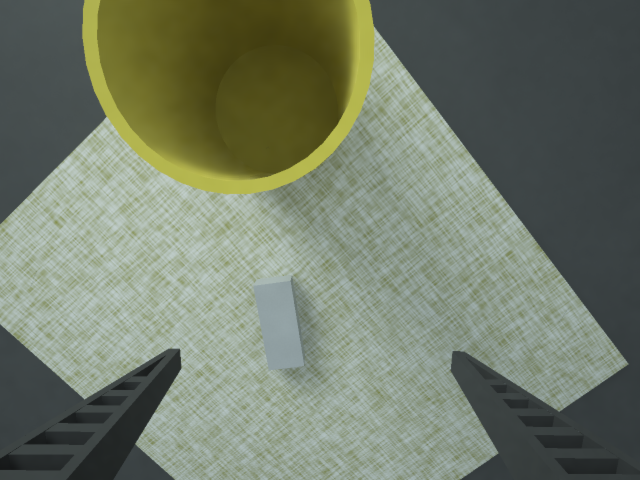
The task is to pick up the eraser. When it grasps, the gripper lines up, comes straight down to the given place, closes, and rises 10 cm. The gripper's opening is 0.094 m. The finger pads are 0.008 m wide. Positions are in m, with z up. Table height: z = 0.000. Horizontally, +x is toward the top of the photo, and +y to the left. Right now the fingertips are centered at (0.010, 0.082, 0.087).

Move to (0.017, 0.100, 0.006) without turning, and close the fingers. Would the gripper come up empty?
Yes

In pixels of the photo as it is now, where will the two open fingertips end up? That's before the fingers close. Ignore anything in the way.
(201, 271) and (367, 273)
